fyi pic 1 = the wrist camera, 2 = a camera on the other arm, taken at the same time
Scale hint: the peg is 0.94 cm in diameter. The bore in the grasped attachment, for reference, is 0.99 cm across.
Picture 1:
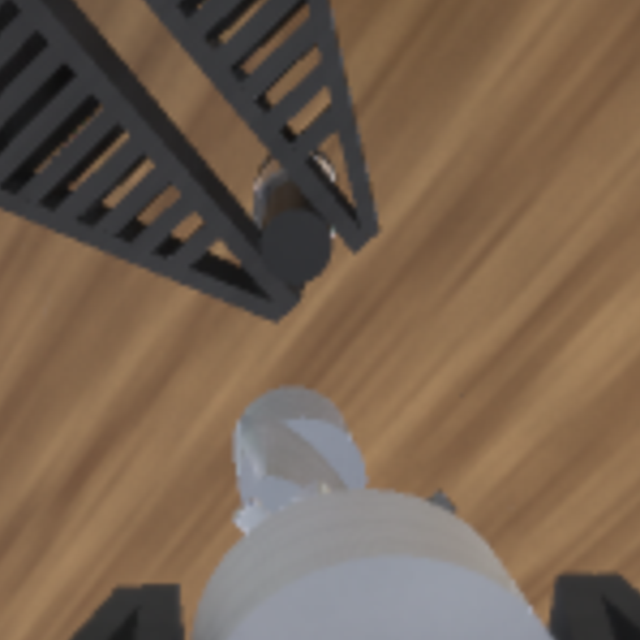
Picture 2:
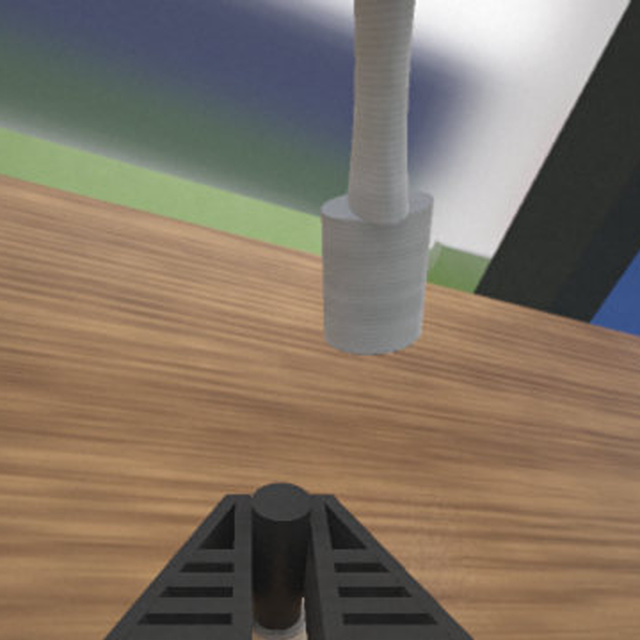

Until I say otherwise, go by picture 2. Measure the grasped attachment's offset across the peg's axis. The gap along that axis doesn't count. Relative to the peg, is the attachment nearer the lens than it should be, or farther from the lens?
Farther
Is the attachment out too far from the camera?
Yes
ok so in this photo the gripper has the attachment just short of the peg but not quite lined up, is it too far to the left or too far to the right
too far to the right
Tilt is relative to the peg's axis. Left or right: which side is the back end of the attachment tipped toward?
Left
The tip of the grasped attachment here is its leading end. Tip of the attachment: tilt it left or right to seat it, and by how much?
Left by 6°
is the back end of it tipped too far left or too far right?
left
